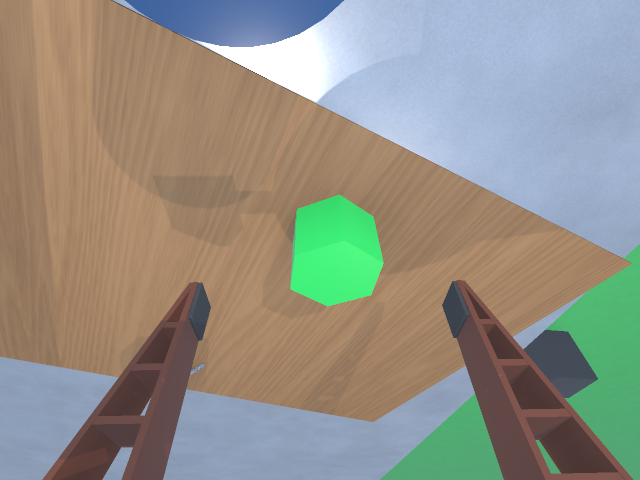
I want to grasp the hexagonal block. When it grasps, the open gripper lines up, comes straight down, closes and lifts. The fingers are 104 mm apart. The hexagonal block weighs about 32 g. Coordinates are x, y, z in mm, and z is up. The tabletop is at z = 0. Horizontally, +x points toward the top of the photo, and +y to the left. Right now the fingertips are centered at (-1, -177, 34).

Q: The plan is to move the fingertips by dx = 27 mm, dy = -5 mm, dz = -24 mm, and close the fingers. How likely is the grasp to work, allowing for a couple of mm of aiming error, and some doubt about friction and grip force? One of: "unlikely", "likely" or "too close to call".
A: too close to call

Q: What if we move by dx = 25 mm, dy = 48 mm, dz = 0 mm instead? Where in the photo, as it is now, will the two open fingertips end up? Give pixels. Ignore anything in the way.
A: (63, 255) and (339, 253)

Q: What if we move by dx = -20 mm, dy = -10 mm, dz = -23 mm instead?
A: (246, 283) and (443, 282)
